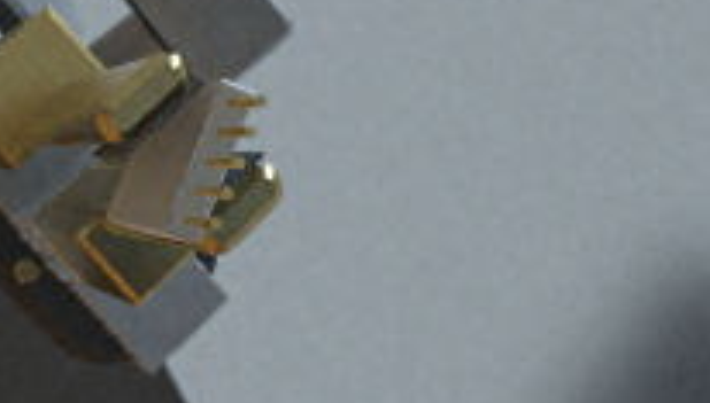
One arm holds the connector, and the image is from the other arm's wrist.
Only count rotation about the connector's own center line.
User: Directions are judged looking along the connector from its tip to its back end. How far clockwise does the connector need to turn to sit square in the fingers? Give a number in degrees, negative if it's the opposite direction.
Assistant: 26

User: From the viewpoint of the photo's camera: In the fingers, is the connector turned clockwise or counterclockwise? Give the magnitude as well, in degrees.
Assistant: 26° counterclockwise

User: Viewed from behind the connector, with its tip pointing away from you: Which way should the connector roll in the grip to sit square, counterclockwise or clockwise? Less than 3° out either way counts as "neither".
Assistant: counterclockwise
